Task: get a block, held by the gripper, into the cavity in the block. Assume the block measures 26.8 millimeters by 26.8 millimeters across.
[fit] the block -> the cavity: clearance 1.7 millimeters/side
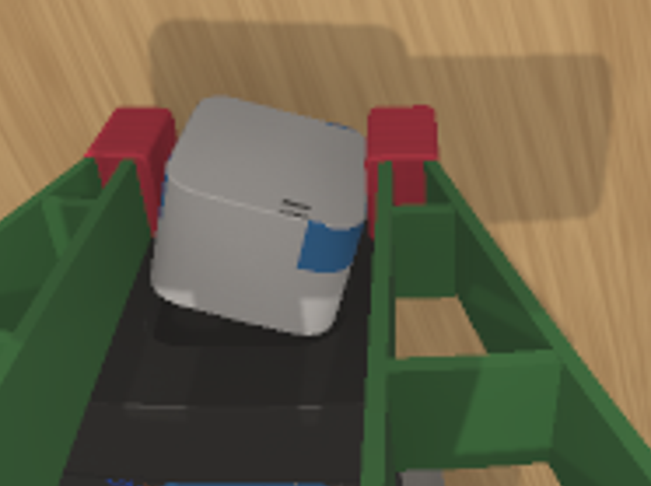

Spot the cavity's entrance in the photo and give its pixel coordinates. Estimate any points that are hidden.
(247, 279)
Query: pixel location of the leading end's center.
(251, 262)
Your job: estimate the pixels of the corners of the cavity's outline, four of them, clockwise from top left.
(169, 224), (343, 218), (348, 342), (135, 345)
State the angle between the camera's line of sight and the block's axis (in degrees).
49.8
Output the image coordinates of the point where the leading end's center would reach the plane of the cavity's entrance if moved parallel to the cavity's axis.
(255, 282)
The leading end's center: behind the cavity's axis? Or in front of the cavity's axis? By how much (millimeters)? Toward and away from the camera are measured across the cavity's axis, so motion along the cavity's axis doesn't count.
1 mm in front
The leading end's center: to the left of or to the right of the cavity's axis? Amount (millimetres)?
1 mm right
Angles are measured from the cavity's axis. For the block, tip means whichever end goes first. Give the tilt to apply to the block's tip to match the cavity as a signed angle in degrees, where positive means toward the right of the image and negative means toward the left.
+16.6°
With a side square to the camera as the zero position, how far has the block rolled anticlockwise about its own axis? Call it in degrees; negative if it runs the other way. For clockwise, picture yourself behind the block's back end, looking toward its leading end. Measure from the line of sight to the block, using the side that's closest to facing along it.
-1.4
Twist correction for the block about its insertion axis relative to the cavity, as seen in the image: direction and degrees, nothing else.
counterclockwise 4.8°
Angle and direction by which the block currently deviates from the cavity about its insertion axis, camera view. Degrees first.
4.8° clockwise
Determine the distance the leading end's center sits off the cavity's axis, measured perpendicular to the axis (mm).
2
